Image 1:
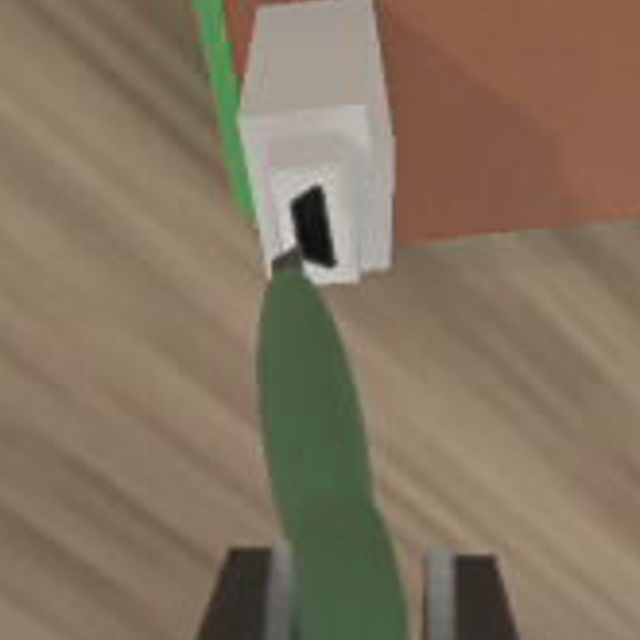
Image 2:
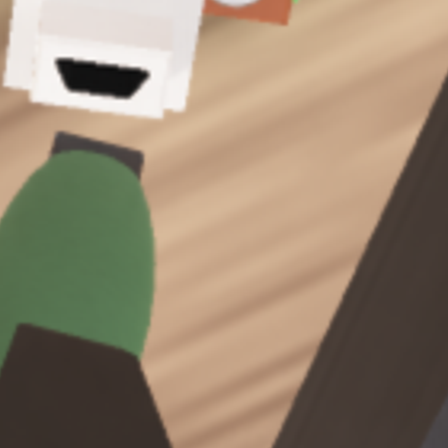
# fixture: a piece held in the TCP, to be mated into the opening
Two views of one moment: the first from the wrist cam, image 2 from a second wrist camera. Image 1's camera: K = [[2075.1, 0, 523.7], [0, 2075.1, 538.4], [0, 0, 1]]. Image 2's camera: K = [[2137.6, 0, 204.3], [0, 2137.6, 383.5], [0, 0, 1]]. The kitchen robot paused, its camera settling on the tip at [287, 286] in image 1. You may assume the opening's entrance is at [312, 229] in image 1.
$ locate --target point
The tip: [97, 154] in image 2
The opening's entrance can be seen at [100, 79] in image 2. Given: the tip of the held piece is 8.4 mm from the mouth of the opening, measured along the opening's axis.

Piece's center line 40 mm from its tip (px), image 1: [336, 564]
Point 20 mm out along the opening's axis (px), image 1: [298, 363]
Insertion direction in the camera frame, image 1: [-0.04, -0.57, 0.82]
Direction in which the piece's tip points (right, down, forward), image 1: [-0.16, -0.48, 0.86]
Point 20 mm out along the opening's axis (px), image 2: [93, 224]
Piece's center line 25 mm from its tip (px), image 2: [61, 308]
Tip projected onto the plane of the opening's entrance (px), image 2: [100, 96]
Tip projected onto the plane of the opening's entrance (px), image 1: [294, 233]
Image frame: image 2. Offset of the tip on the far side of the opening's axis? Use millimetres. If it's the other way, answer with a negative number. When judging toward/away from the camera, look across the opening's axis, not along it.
1.4
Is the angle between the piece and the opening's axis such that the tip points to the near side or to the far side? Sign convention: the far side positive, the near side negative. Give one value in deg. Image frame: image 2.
8
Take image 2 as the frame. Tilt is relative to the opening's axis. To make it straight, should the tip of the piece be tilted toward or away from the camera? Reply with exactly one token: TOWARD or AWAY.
TOWARD
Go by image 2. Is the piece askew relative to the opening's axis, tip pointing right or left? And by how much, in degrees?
Right, 4 degrees
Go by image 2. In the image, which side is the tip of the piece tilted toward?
Right
